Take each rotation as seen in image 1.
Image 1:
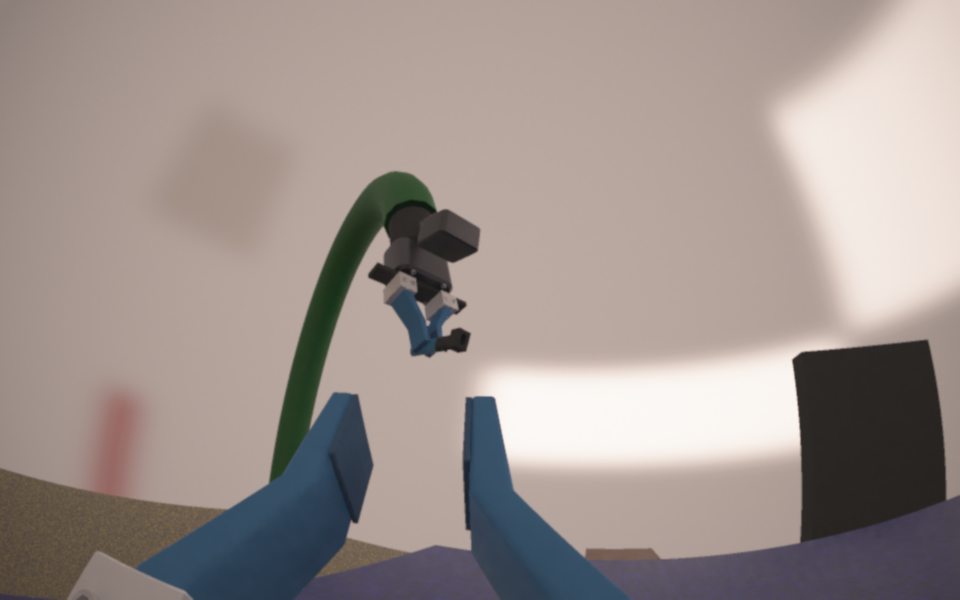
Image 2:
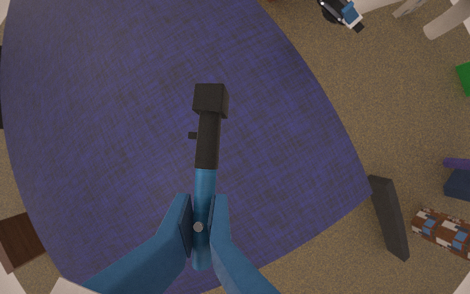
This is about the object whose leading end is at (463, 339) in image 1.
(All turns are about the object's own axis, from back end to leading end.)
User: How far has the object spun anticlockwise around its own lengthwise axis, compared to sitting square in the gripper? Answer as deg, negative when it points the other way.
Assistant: -7
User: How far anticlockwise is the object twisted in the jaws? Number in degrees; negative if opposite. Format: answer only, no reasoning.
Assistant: -7
